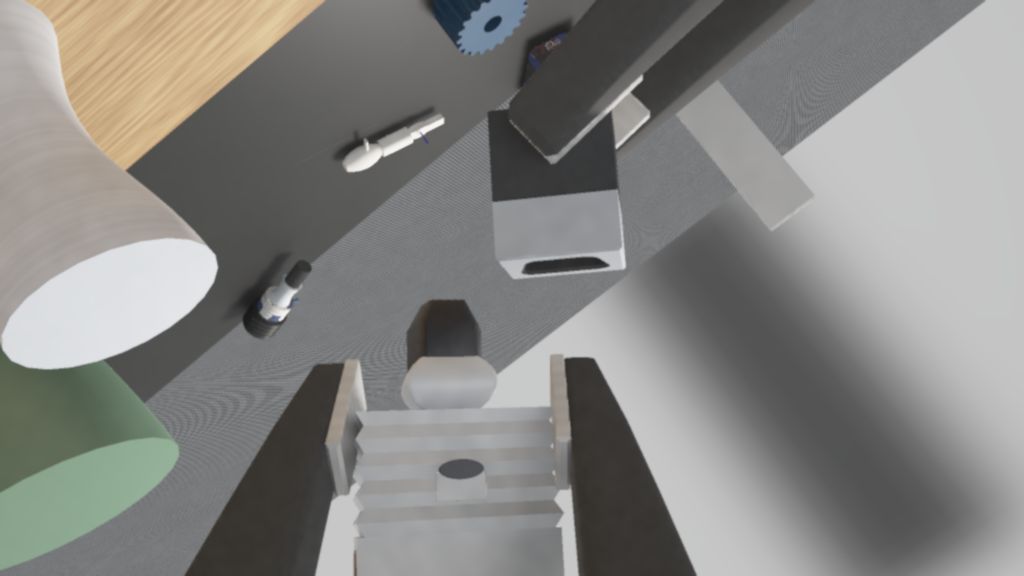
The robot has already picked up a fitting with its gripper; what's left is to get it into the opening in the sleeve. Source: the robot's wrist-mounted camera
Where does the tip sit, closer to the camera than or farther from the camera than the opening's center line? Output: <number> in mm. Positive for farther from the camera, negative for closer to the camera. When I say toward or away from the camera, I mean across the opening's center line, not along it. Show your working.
Tip at [445, 303], opening at [563, 265]
Gap along the axis ≈ 5.1 mm
Pushed straight in, it lands at [444, 271]
Its miss has a component of 0.9 px closer to the camera
Scale that way ≈ 1.35 px/mm
Offset = 0.9 / 1.35 = 0.7 mm
Final answer: -0.7
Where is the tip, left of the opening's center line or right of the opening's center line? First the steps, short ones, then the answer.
Tip at [445, 303], opening at [563, 265]
Gap along the axis ≈ 5.1 mm
Pushed straight in, it lands at [444, 271]
Its miss has a component of 119.6 px left
Scale that way ≈ 6.39 px/mm
Offset = 119.6 / 6.39 = 18.7 mm
Final answer: left
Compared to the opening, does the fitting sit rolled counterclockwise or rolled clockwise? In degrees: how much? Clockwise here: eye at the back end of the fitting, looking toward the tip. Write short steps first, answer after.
Across its tip, its midline runs from [422, 303] to [468, 303]
Matched to the opening, that would run from [422, 305] to [468, 301]
So it's rolled about 21° clockwise
Final answer: clockwise, 21°
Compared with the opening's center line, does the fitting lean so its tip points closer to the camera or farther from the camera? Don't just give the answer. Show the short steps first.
Tip at [445, 303]
30 mm back along its center line: [452, 501]
If it were straight, that would be at [454, 501]
The difference has a component of 1.1 px closer to the camera
At about 0.57 px/mm, that's 1.1 / 0.57 = 1.9 mm
Its back end leans asin(1.9 / 30) = 4° that way, so its tip points farther from the camera
Final answer: farther
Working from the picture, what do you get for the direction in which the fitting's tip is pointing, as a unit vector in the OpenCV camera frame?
[-0.05, -0.97, 0.24]
